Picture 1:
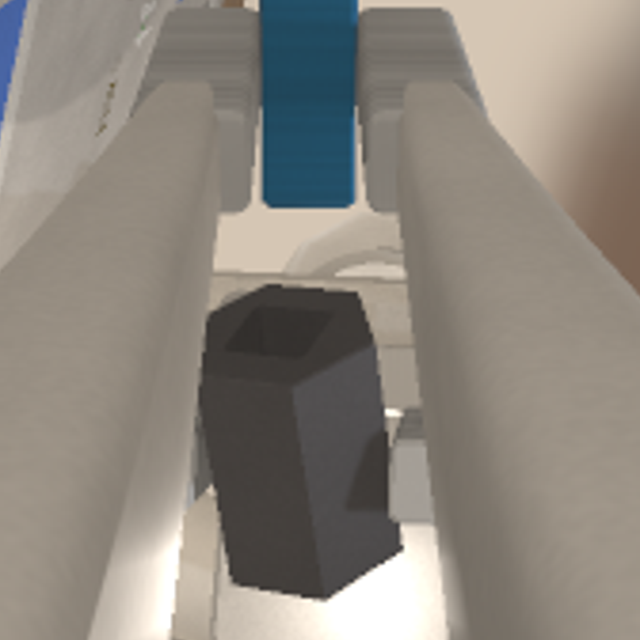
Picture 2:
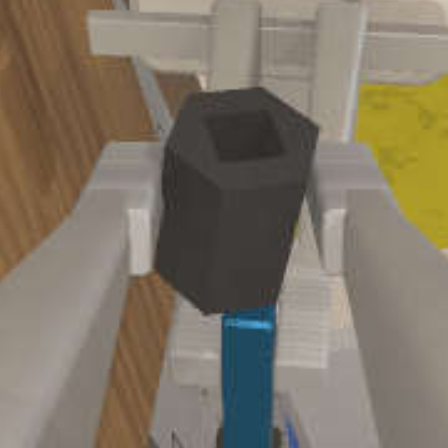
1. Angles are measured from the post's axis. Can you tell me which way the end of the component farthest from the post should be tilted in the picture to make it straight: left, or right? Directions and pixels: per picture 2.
Left
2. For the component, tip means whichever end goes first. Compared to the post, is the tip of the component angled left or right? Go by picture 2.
Left.
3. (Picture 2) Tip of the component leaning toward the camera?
No
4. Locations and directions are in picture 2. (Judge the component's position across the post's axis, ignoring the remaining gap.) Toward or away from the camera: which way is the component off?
Toward the camera
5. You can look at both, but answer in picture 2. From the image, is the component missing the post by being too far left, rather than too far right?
Yes
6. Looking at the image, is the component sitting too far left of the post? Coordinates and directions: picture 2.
Yes
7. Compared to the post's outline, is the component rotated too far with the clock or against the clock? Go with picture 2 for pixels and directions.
against
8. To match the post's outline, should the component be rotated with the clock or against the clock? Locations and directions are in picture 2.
with
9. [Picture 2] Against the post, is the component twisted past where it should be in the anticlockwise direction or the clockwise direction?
anticlockwise
